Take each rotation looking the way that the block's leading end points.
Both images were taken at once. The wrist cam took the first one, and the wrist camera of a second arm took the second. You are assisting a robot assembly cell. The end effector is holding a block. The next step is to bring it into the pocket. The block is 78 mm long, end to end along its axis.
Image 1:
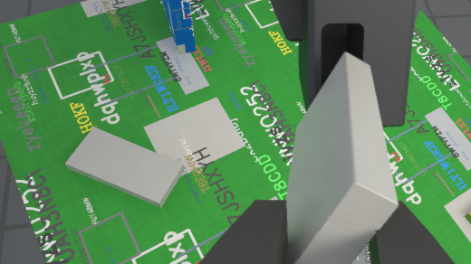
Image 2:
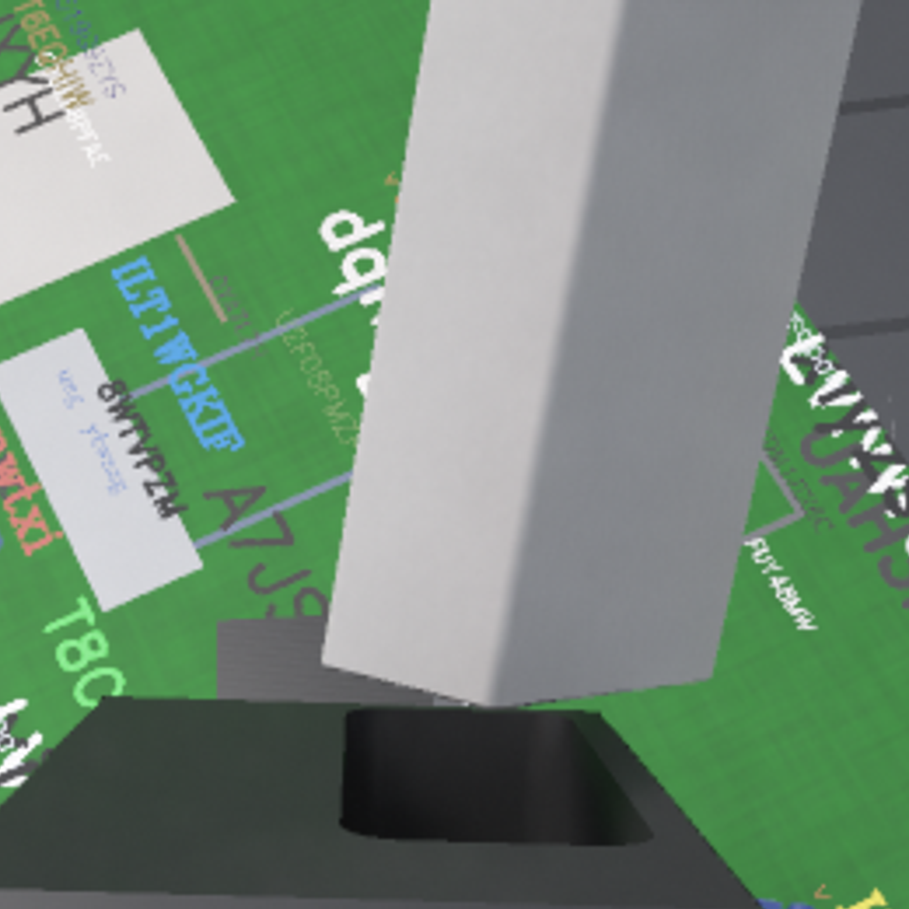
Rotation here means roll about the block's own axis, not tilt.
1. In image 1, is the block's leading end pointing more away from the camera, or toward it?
Away
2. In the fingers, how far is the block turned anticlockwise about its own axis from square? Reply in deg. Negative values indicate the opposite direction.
-30
